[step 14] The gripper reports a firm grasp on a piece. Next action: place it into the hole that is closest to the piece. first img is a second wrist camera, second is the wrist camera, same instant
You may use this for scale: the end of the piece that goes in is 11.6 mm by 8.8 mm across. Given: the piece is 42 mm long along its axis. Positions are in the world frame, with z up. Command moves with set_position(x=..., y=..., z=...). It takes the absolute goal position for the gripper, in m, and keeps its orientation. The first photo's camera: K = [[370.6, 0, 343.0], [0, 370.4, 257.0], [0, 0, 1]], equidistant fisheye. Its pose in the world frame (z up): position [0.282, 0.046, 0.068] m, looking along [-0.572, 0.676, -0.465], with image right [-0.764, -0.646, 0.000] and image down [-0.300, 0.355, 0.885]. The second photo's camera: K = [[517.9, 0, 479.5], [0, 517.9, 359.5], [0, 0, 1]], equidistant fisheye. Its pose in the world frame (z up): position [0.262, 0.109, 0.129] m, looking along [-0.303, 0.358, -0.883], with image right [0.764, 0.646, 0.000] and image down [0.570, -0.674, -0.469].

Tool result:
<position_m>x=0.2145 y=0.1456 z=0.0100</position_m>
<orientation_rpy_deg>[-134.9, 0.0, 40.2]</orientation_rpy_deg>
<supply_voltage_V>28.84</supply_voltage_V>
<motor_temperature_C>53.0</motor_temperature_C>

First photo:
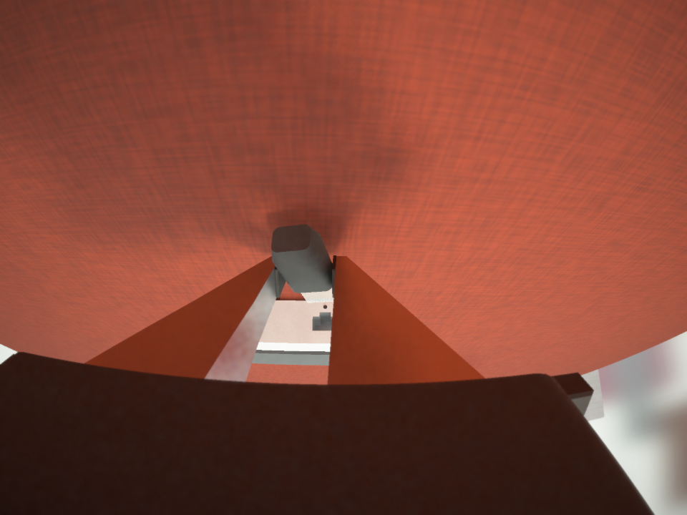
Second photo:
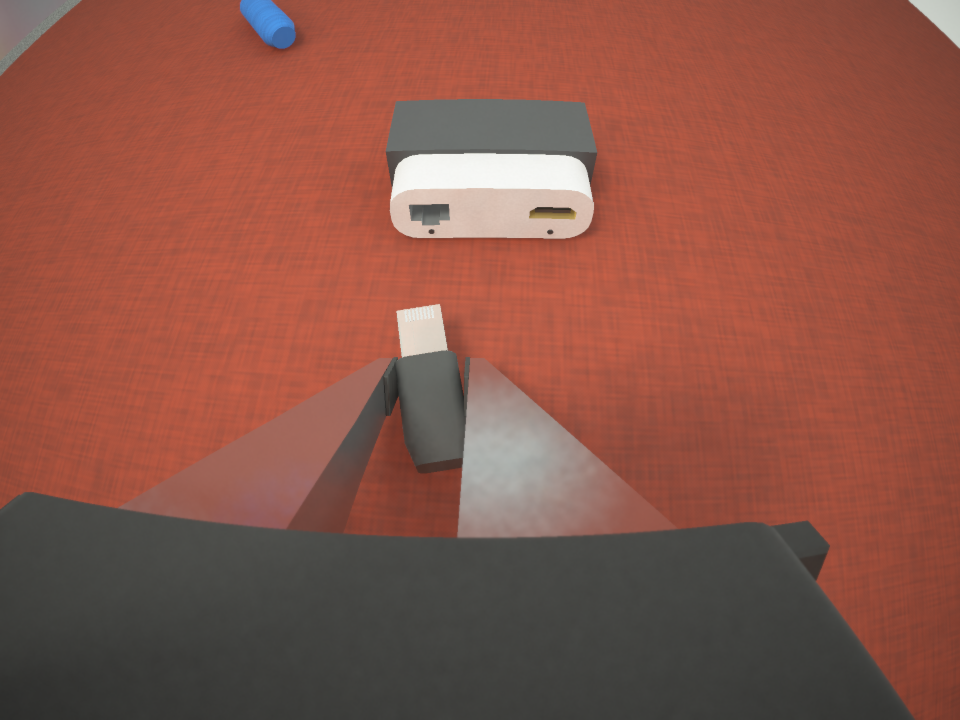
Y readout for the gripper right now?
0.1456 m

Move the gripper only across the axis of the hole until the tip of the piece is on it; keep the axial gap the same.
set_position(x=0.2150, y=0.1460, z=0.0103)
